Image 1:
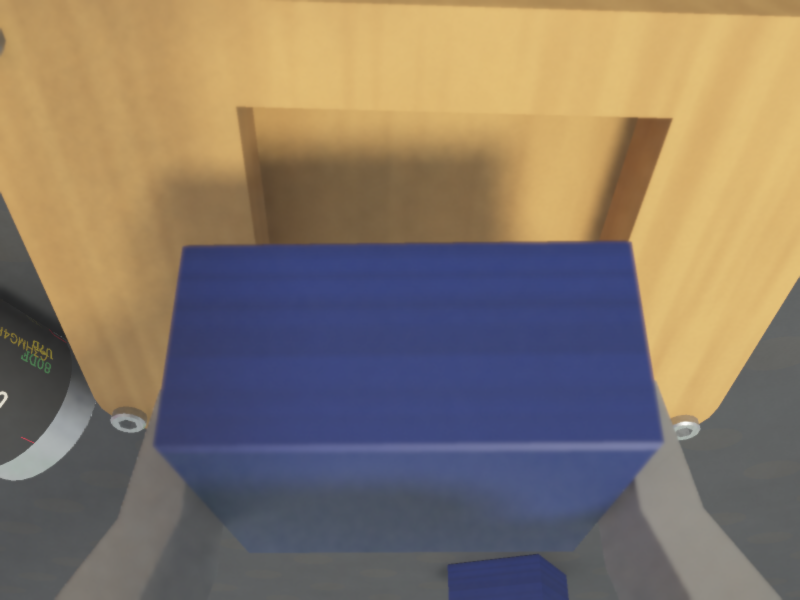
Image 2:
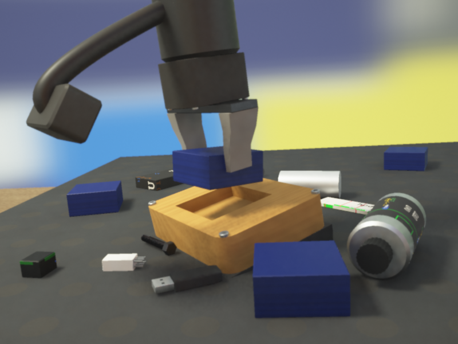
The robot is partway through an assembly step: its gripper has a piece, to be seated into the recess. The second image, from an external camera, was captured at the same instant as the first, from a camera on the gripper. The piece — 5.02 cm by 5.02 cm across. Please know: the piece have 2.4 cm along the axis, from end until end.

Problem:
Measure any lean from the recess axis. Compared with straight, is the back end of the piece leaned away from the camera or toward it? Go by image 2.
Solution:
Away from the camera
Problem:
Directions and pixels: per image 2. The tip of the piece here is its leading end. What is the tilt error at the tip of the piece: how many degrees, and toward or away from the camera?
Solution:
6.1° toward the camera
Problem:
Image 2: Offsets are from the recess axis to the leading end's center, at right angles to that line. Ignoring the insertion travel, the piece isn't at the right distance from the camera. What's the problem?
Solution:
It's too close to the camera.
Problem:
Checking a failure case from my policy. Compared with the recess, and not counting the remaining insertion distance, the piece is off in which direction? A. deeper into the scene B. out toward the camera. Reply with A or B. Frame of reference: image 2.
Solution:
B
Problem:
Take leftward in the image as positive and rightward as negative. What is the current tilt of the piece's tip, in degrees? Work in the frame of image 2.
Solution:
10.1°
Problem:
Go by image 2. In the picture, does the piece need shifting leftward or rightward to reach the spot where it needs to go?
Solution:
It needs shifting rightward.
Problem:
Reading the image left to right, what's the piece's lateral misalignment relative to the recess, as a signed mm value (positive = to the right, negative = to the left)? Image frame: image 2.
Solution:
-0.7 mm
